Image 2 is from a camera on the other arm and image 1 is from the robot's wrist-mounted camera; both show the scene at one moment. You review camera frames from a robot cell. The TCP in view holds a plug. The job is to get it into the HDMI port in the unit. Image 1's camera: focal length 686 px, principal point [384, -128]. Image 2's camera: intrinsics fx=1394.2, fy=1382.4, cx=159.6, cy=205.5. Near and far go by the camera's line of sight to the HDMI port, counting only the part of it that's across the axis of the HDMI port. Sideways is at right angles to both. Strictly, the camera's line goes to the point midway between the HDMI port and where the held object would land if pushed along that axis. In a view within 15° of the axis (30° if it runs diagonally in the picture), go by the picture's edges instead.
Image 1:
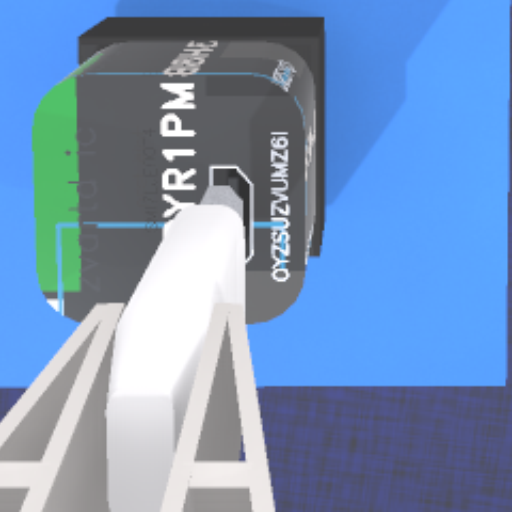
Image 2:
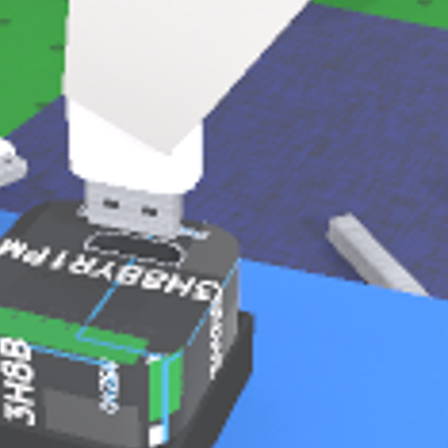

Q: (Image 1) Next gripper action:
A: It's lined up and straight, so slide it straight in.

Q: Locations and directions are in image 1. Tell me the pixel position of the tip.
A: [226, 235]

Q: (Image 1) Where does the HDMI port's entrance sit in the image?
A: [231, 219]

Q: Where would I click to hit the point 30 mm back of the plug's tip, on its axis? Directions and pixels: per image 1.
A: [151, 430]

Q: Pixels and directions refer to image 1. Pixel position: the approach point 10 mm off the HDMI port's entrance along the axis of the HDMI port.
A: [214, 264]

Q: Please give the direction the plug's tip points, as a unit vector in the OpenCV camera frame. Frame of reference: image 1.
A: [0.00, -0.06, 1.00]

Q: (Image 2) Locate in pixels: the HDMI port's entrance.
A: [136, 247]

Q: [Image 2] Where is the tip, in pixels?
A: [136, 224]

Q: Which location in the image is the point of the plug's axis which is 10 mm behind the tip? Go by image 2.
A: [135, 167]

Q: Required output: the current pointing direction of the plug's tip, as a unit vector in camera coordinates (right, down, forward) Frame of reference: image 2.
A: [0.01, 0.85, 0.52]

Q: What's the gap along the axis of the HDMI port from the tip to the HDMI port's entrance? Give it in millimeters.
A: 4.0 mm

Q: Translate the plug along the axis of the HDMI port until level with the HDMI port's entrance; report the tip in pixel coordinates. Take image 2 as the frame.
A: [136, 246]

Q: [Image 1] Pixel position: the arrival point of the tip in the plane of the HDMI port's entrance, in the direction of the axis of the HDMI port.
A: [233, 218]
